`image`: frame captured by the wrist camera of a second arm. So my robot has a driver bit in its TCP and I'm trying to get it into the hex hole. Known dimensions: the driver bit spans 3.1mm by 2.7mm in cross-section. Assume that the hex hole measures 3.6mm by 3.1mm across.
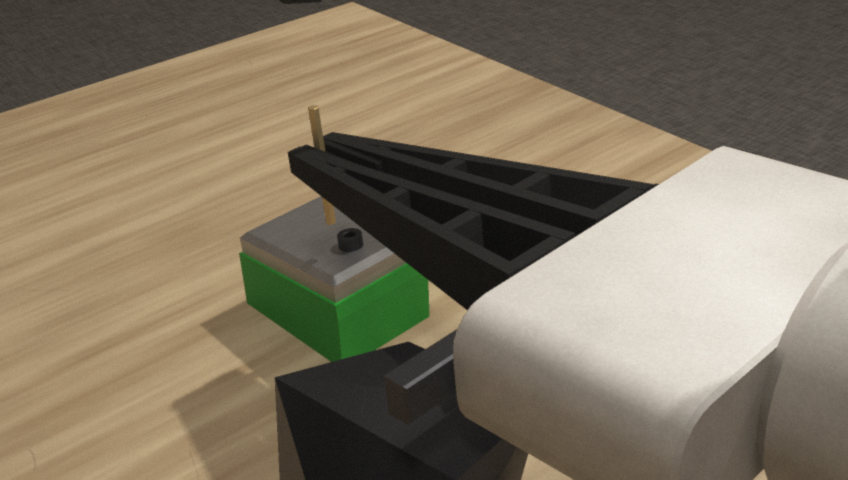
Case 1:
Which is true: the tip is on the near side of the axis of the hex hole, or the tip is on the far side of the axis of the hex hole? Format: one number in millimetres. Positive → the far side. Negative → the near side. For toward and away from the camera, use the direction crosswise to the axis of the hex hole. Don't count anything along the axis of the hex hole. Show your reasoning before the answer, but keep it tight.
Tip at (331, 222), hex hole at (349, 234)
Gap along the axis ≈ 6.0 mm
Pushed straight in, it lands at (333, 241)
Its miss has a component of 4.9 px to the near side
Scale that way ≈ 1.7 px/mm
Offset = 4.9 / 1.7 = 2.9 mm
Final answer: -2.9

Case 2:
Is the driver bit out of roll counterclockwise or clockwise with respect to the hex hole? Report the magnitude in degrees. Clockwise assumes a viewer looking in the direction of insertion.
Can't tell exactly from this view: somewhere between 11 degrees clockwise and 31 degrees counterclockwise. I'd look again from closer, or from another side.

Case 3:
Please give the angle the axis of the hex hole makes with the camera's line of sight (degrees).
61

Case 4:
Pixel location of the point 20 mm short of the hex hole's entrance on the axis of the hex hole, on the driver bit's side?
(340, 171)

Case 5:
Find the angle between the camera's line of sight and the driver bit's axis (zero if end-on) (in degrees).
62

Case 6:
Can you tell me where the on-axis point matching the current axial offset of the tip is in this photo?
(346, 215)
